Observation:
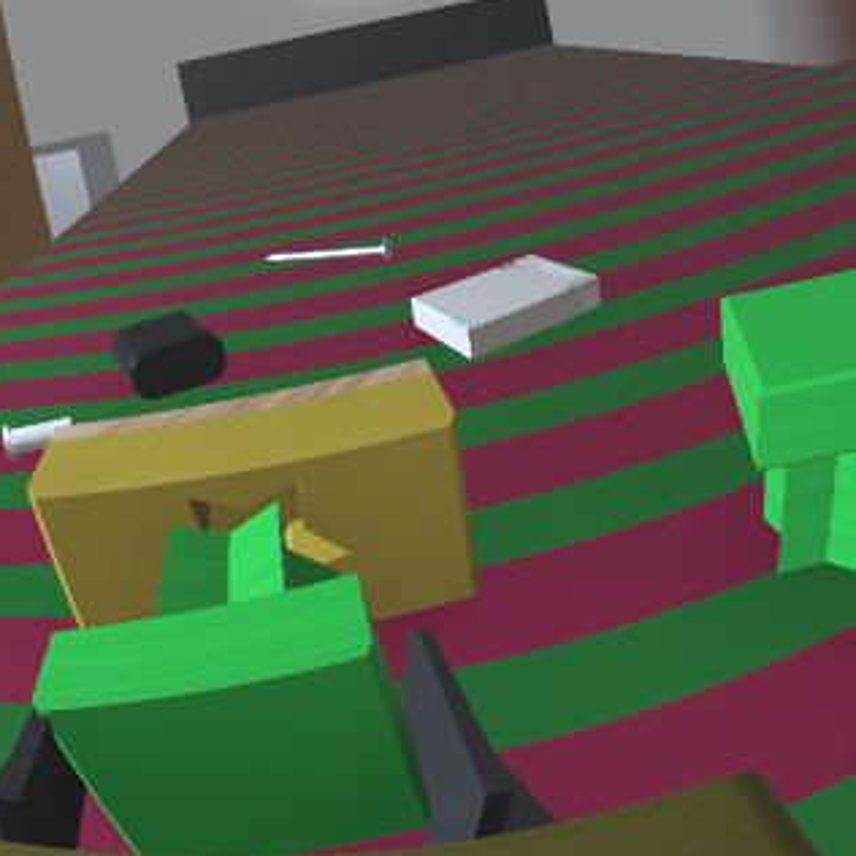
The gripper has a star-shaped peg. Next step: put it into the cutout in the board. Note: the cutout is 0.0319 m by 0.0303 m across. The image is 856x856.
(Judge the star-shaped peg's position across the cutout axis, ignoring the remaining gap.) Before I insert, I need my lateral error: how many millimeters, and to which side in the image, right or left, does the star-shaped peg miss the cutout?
2.5 mm, left
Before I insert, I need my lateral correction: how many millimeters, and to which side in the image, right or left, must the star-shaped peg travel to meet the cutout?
2.5 mm, right
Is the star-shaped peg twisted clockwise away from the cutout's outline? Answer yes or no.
No
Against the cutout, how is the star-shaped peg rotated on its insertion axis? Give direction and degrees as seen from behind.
Anticlockwise 5°
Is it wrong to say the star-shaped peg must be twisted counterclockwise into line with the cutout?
Yes
